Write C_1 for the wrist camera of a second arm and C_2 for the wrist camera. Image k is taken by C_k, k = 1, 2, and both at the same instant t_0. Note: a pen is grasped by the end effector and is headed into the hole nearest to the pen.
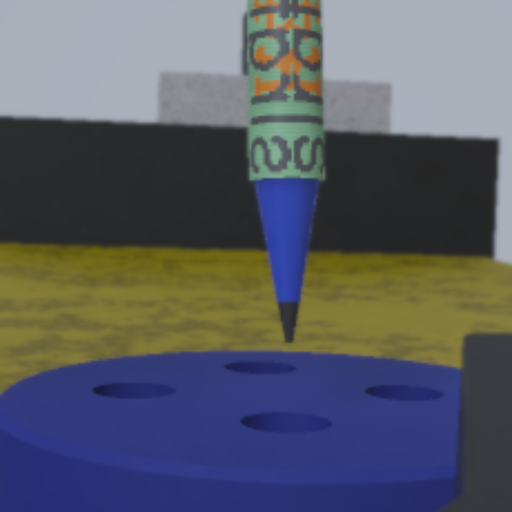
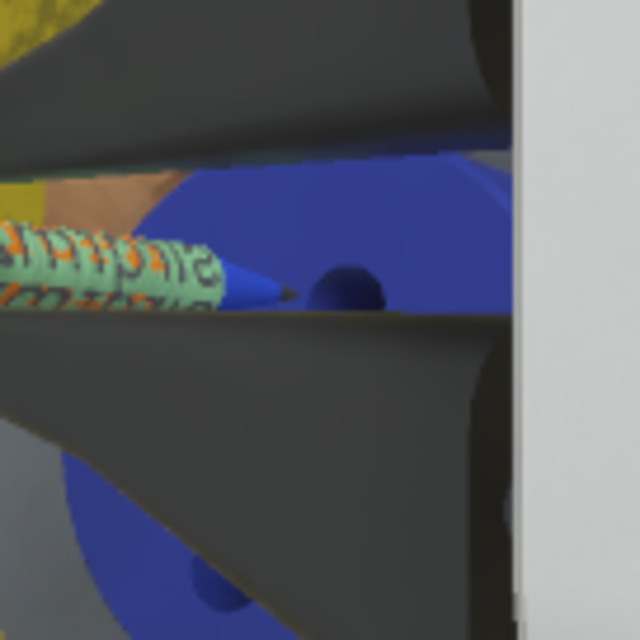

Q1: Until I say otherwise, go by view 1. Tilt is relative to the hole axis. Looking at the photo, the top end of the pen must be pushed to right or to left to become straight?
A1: right

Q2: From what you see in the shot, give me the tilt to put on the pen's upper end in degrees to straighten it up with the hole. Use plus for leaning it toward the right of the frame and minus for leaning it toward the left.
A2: 3°

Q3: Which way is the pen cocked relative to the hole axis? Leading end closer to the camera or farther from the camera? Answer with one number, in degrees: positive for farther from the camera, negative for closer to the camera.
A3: -5
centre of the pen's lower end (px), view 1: (289, 342)
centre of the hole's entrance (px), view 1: (286, 422)
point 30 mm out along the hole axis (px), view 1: (294, 200)
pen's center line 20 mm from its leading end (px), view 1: (287, 194)
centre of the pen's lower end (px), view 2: (296, 295)
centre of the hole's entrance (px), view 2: (344, 308)
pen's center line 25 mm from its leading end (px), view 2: (174, 282)
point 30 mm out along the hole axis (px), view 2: (205, 269)
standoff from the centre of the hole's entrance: 10.8 mm
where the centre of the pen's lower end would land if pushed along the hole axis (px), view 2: (344, 308)
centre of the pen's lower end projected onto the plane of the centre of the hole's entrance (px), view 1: (286, 422)

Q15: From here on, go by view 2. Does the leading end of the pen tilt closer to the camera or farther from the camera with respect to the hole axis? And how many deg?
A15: 1 degree farther
